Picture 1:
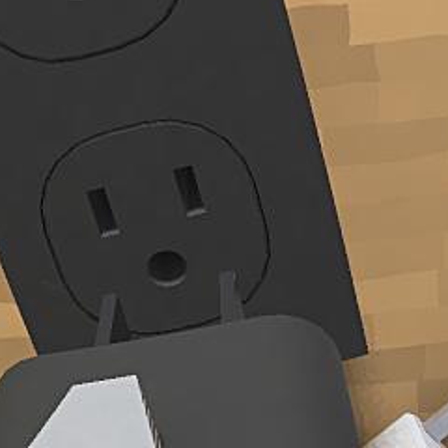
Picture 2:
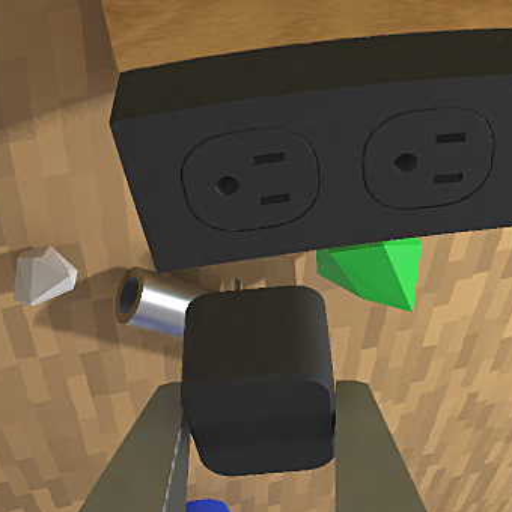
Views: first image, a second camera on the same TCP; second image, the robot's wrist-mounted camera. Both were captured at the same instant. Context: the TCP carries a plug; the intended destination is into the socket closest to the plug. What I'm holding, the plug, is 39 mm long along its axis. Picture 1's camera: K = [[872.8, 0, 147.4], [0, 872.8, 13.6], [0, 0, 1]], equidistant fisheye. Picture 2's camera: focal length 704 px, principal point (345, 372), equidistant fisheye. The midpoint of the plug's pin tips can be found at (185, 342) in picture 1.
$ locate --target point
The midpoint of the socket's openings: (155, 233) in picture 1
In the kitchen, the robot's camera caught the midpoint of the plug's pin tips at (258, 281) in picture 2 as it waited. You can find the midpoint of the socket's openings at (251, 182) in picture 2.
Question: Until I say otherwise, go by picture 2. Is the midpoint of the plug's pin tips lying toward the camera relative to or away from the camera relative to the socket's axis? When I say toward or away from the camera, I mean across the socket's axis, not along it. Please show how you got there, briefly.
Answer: Picture 2: tip at (258, 281), socket at (251, 182)
Picture 1: tip at (185, 342), socket at (155, 233)
Let g be the gap along the axis, d the offset away from picture 2's camera, and s the offset to the right in picture 2
s ≈ -0.1 mm
In picture 2 it looks 21.7 mm out along the axis: 0.61 g + 0.79 d = 21.7
In picture 1 it looks 4.3 mm across the axis (right is positive): 0.96 d - 0.27 s = 4.3
Solving: g = 29.8 mm, d = 4.5 mm
Answer: Away
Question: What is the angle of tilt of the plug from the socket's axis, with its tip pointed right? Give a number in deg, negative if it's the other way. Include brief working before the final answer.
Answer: Tip at (258, 281)
30 mm back along its center line: (262, 392)
If it were straight, that would be at (268, 394)
The difference has a component of 6.6 px left
At about 5.24 px/mm, that's 6.6 / 5.24 = 1.3 mm
Its tail end leans asin(1.3 / 30) = 2° that way, so its tip points right
Answer: +2
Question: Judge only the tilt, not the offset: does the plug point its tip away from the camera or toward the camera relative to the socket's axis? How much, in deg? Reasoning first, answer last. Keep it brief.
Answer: Tip at (258, 281)
30 mm back along its center line: (262, 392)
If it were straight, that would be at (268, 394)
The difference has a component of 1.7 px toward the camera
At about 3.05 px/mm, that's 1.7 / 3.05 = 0.6 mm
Its tail end leans asin(0.6 / 30) = 1° that way, so its tip points away from the camera
Answer: Away, 1°
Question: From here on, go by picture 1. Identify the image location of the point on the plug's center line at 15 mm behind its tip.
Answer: (183, 429)
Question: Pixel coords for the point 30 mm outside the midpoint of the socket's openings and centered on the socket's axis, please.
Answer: (146, 347)
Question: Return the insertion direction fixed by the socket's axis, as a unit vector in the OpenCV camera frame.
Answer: [0.04, -0.19, 0.98]
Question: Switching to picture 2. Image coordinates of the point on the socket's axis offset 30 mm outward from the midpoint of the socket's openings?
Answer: (257, 267)
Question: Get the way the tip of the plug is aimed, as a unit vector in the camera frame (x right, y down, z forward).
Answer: [-0.10, -0.79, 0.61]
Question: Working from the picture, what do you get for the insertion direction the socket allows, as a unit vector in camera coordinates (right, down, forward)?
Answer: [-0.14, -0.79, 0.59]
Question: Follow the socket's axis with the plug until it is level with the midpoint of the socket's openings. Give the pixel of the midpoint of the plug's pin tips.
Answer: (251, 196)
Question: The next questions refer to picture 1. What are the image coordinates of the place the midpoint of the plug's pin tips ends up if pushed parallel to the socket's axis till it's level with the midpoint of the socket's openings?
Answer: (186, 229)
